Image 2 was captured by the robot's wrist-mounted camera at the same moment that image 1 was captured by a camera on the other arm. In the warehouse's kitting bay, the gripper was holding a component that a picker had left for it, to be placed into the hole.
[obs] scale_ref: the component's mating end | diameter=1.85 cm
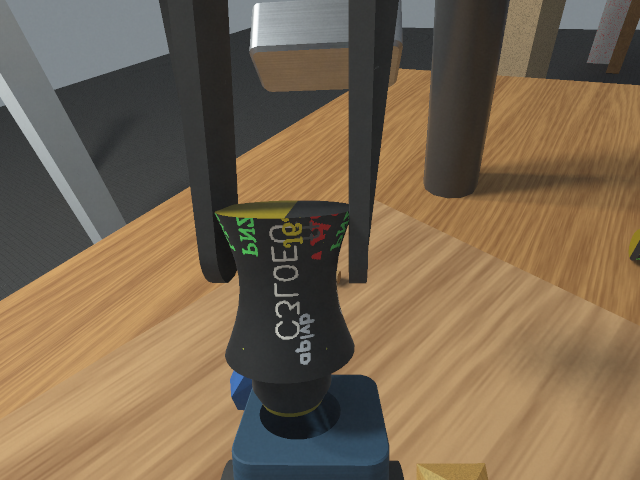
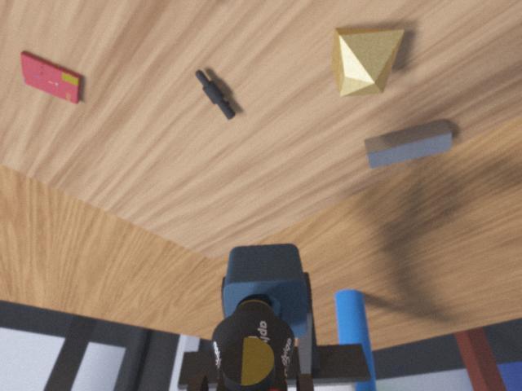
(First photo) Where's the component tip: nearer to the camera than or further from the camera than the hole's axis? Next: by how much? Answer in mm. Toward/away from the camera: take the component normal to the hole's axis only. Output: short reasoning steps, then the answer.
The first photo: tip at (292, 396), hole at (300, 409)
The second photo: tip at (254, 313), hole at (259, 312)
Let g be the gap along the axis, d the offset away from the first photo's camera, and s the offset to the right in the first photo
s ≈ -1.7 mm
In the first photo it looks 2.9 mm out along the axis: 0.8 g + 0.6 d + 0.01 s = 2.9
In the second photo it looks 0.6 mm out along the axis: 0.71 g - 0.7 d - 0.13 s = 0.6
Solving: g = 2.3 mm, d = 1.8 mm
Final answer: further, 1.8 mm
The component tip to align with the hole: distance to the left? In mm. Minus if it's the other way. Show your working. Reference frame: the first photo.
Tip at (292, 396), hole at (300, 409)
Gap along the axis ≈ 2.3 mm
Pushed straight in, it lands at (292, 405)
Its miss has a component of 7.3 px to the left
Scale that way ≈ 4.25 px/mm
Offset = 7.3 / 4.25 = 1.7 mm
Final answer: -1.7
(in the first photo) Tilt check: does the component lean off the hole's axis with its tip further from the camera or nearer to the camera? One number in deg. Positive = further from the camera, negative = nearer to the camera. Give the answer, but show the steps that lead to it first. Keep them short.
If it were straight, the component would be seen about 55° from end-on
It's seen about 55° from end-on
Its back end leans 55 - 55 = 0°
Final answer: 0
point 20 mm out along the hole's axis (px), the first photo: (297, 330)
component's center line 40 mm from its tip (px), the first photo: (286, 231)
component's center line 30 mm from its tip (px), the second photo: (252, 390)
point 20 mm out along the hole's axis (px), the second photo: (259, 356)
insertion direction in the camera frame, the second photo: [0.00, -0.40, 0.91]
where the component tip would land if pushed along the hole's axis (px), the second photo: (254, 309)
